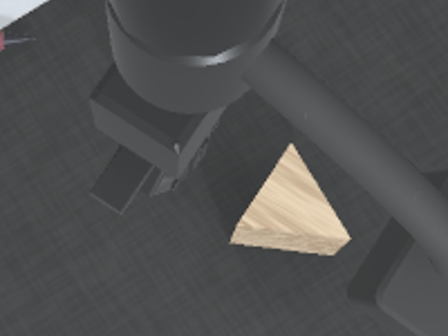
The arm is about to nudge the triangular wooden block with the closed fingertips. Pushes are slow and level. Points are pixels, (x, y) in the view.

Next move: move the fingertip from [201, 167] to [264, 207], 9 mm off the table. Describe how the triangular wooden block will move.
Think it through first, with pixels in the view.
In the view, it goes mostly right.
The center of mass is at [286, 212]. Projected to the push's height, it's at [282, 218].
The push's line passes through the center of mass.
Pushing right, through the center of mass, slides it with almost no turn.
Answer: It slides along with almost no turn.
